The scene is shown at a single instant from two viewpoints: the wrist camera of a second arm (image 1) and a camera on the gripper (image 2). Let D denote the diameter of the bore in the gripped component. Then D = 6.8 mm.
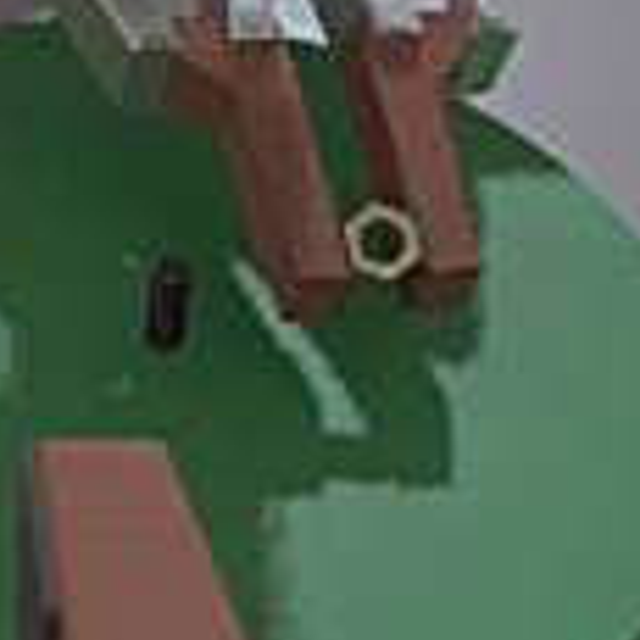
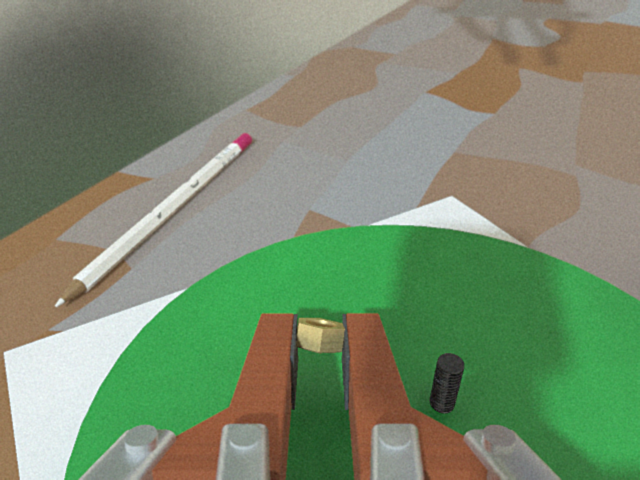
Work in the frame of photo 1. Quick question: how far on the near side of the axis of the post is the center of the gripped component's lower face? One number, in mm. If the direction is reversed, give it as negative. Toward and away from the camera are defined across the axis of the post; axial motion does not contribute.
-9.4
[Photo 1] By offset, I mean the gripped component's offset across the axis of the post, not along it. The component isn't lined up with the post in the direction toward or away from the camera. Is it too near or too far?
Too far
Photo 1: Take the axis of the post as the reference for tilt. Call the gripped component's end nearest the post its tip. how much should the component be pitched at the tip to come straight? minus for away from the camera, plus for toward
+34.3°
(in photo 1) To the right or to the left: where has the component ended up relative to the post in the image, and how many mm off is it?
To the right, 26.9 mm
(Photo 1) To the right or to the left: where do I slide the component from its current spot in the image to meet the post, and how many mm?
To the left, 26.9 mm
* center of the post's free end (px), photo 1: (173, 269)
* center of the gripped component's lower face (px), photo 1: (375, 250)
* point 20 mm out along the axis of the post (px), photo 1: (191, 160)
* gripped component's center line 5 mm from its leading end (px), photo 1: (382, 241)
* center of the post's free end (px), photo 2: (451, 362)
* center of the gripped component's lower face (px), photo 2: (318, 346)
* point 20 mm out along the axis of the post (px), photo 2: (466, 293)
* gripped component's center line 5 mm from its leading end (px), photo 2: (321, 323)
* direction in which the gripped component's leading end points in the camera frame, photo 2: [-0.13, 0.99, 0.04]
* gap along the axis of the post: 3.0 mm
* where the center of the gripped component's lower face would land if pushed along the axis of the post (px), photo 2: (318, 356)
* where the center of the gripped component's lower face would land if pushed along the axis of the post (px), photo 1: (371, 265)
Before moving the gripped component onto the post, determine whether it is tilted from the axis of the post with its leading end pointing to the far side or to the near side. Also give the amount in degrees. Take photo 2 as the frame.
34.7 degrees to the near side
